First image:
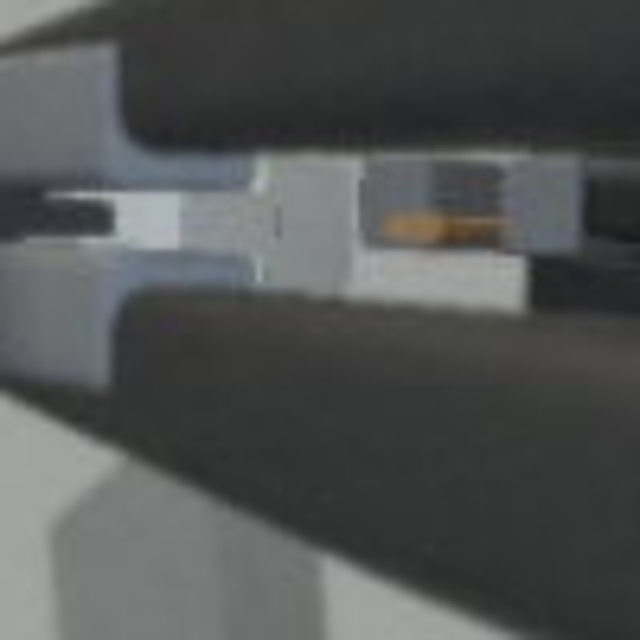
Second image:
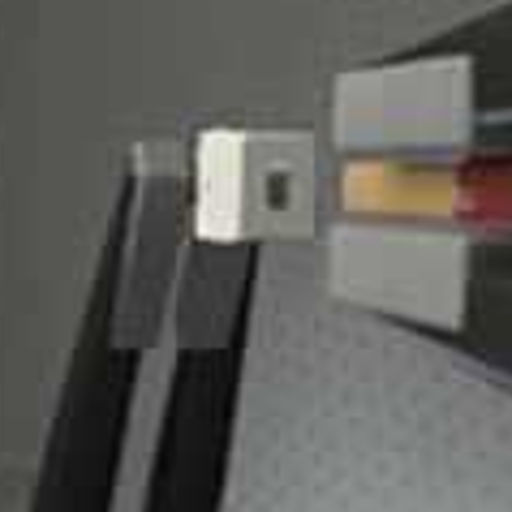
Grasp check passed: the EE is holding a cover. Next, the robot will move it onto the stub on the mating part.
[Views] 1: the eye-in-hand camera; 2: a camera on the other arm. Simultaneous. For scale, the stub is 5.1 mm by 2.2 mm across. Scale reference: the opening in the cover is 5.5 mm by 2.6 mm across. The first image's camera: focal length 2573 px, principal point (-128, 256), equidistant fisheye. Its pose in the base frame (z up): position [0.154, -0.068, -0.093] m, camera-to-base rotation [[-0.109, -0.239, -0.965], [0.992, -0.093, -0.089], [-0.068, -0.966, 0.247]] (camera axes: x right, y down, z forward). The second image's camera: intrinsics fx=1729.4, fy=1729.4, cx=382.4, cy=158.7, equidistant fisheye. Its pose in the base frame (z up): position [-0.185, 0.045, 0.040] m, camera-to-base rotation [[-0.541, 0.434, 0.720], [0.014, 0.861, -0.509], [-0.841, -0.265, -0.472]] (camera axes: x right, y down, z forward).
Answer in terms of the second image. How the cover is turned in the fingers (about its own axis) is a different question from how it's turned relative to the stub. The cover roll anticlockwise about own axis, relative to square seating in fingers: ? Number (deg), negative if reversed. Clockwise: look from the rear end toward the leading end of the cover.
0
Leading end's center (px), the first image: (276, 224)
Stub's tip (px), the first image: (413, 228)
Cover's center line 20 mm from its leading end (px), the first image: (153, 220)
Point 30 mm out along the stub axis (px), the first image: (263, 223)
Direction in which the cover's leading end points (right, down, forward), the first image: [0.56, 0.00, 0.83]
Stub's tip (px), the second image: (354, 189)
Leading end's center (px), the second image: (278, 187)
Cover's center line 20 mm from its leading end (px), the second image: (234, 185)
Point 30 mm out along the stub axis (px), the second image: (273, 186)
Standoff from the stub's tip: 28 mm
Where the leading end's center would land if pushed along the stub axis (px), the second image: (354, 190)
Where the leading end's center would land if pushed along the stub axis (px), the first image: (414, 228)
